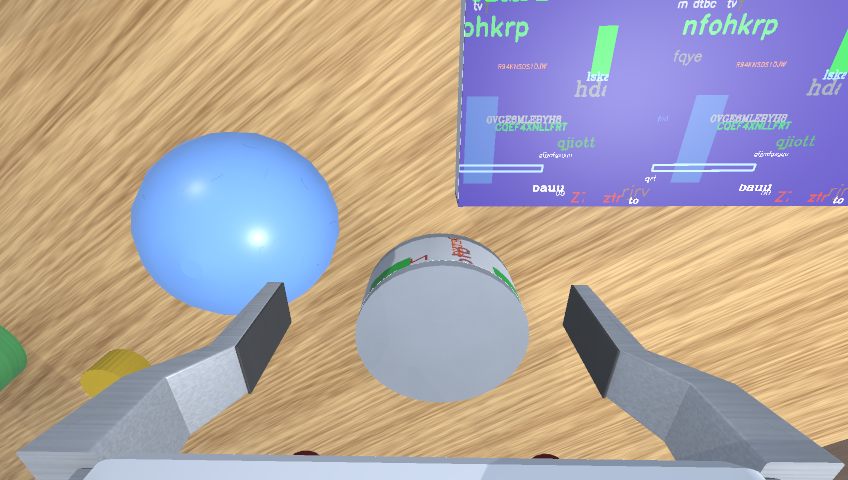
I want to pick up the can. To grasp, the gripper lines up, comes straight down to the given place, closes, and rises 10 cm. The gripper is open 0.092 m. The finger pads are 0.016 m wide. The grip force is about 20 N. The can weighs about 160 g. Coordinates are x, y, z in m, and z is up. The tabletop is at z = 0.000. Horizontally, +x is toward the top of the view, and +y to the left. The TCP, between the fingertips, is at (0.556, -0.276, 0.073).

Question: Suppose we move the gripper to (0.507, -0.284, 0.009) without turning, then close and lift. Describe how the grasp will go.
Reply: It's held firmly, and lifts cleanly.

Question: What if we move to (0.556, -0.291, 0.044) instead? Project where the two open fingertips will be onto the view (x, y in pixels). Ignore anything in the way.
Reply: (351, 262) and (579, 264)

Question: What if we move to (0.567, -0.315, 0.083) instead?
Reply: (402, 293) and (724, 296)

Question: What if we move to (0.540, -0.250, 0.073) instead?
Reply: (222, 338) and (485, 341)

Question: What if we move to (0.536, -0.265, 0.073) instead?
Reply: (268, 347) and (527, 350)

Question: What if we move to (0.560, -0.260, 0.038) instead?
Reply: (278, 245) and (499, 246)

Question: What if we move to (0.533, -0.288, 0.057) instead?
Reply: (342, 326) and (573, 328)

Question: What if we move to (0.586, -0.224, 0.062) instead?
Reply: (128, 204) and (410, 206)

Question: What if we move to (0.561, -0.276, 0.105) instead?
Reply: (233, 362) and (621, 367)
